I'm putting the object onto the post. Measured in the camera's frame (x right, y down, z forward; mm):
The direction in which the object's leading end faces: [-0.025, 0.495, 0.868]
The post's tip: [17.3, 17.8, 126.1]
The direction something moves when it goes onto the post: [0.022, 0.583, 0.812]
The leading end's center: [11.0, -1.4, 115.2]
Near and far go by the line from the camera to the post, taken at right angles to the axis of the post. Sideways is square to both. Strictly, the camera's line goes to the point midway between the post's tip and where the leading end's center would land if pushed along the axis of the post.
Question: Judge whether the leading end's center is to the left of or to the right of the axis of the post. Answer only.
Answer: Left
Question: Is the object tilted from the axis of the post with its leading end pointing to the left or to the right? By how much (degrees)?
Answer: 4° left
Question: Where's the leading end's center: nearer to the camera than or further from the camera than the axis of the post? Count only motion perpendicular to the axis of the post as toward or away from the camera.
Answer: Further
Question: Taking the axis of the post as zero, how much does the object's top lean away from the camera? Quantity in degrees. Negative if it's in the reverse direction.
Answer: -5
